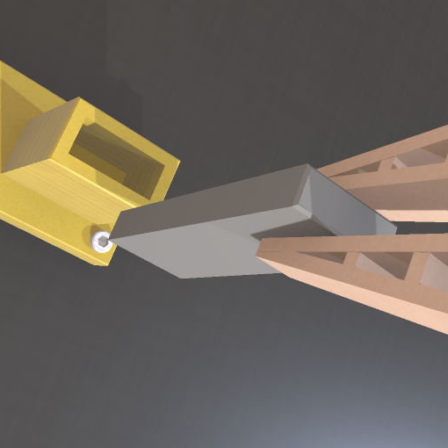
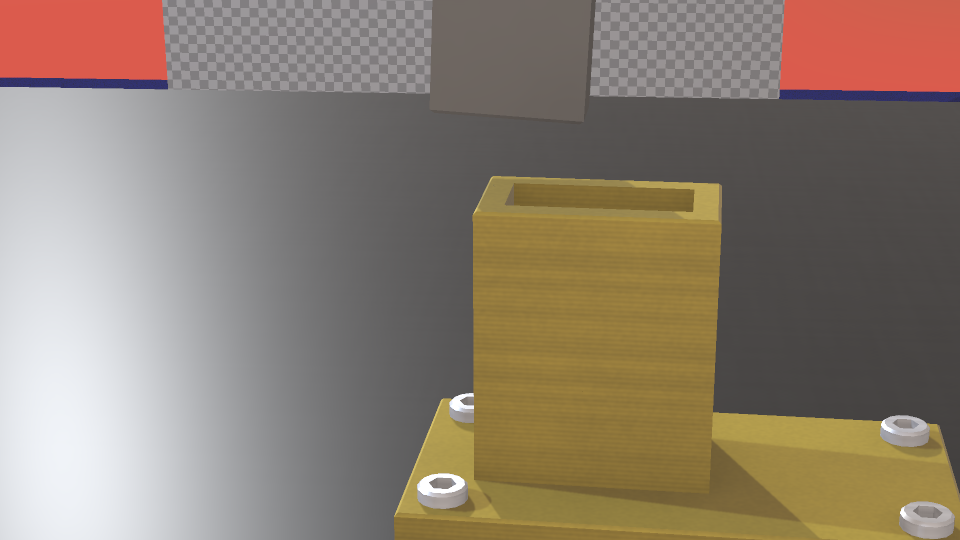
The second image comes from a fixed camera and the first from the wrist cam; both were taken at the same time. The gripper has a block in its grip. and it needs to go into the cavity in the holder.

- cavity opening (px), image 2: x=600, y=197
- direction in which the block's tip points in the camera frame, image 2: [-0.04, 0.93, 0.37]
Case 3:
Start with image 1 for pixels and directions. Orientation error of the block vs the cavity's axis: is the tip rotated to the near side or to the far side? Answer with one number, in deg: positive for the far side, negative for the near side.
+1
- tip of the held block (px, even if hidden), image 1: x=150, y=245
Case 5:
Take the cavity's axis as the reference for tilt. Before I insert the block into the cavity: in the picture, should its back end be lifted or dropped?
Dropped
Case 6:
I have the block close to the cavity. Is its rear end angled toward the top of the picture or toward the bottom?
Top
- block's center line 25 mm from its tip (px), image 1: x=201, y=238
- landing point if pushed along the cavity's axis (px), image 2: x=509, y=159
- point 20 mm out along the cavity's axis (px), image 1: x=156, y=150
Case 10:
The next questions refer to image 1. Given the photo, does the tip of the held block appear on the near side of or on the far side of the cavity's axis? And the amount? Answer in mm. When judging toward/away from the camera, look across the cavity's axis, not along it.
1.8 mm to the far side
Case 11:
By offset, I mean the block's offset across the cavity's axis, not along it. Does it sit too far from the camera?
Yes.
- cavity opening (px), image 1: x=118, y=159
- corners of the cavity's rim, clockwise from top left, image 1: x=86, y=116, x=165, y=165, x=149, y=200, x=68, y=153
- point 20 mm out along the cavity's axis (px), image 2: x=604, y=45
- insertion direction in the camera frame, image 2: [0.00, 0.94, 0.33]
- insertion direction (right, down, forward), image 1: [-0.60, 0.03, 0.80]
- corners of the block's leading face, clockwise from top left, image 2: x=442, y=100, x=584, y=111, x=579, y=124, x=434, y=112
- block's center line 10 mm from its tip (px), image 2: x=513, y=42
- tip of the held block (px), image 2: x=509, y=112
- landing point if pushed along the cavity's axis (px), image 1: x=137, y=246
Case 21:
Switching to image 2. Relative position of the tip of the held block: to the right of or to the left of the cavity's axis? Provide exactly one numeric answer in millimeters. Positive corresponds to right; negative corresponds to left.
-12.4
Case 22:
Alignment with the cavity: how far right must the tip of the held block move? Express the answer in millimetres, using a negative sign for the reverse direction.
+12.4
